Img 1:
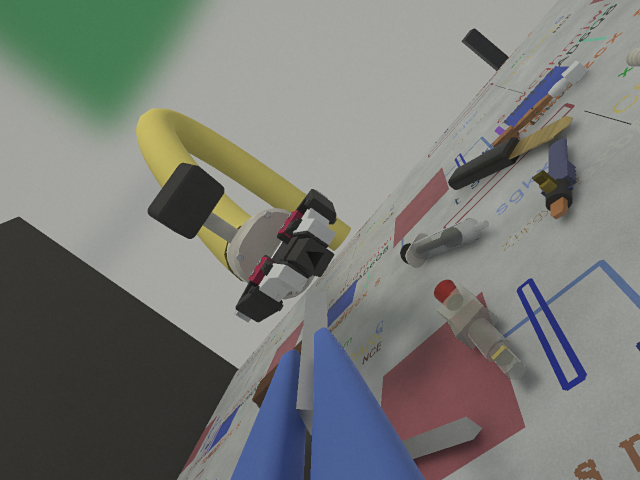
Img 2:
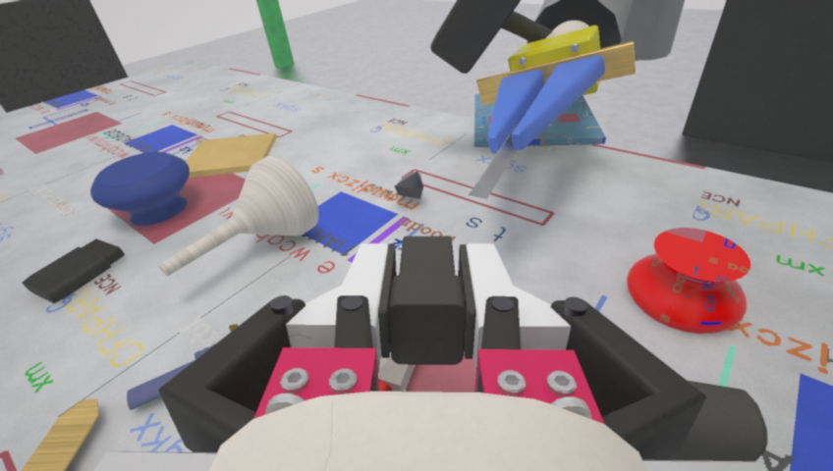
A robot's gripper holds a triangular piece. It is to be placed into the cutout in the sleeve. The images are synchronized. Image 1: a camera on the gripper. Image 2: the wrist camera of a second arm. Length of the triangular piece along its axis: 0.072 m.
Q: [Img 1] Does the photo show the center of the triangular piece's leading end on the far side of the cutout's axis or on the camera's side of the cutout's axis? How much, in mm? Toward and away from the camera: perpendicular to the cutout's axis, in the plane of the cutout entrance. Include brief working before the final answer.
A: Img 1: tip at [315, 296], cutout at [315, 257]
Img 2: tip at [477, 192], cutout at [427, 259]
Let g be the gap along the axis, d the offset away from img 1's camera, and s the offset downward in img 1
s ≈ 16.9 mm
In img 1 it looks 1.1 mm out along the axis: 0.29 g + 0.95 d - 0.13 s = 1.1
In img 2 it looks 25.9 mm out along the axis: 0.55 g - 0.78 d - 0.31 s = 25.9
Solving: g = 42.9 mm, d = -9.6 mm
=> 9.6 mm to the camera's side
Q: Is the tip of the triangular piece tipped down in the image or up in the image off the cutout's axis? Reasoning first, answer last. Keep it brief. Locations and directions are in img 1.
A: Tip at [315, 296]
30 mm back along its center line: [314, 331]
If it were straight, that would be at [342, 306]
The difference has a component of 30.4 px down in the image
At about 3.09 px/mm, that's 30.4 / 3.09 = 9.8 mm
Its rear end leans asin(9.8 / 30) = 19° that way, so its tip points up in the image
=> Up
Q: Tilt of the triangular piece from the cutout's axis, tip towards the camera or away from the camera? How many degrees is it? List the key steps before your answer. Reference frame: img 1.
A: Tip at [315, 296]
30 mm back along its center line: [314, 331]
If it were straight, that would be at [342, 306]
The difference has a component of 20.0 px towards the camera
At about 2.87 px/mm, that's 20.0 / 2.87 = 7.0 mm
Its rear end leans asin(7.0 / 30) = 13° that way, so its tip points away from the camera
=> 13 deg away
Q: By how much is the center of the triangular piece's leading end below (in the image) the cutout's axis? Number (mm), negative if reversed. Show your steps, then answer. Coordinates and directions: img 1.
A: Tip at [315, 296], cutout at [315, 257]
Gap along the axis ≈ 43.0 mm
Pushed straight in, it lands at [290, 286]
Its miss has a component of 33.7 px down in the image
Scale that way ≈ 1.99 px/mm
Offset = 33.7 / 1.99 = 16.9 mm
=> 16.9
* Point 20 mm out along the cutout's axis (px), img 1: [328, 258]
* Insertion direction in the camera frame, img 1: [-0.30, 0.02, 0.95]
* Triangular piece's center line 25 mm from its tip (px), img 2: [495, 165]
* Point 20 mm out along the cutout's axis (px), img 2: [427, 227]
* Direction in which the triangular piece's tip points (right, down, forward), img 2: [-0.41, 0.54, -0.73]
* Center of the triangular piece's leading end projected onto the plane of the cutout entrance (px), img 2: [492, 251]
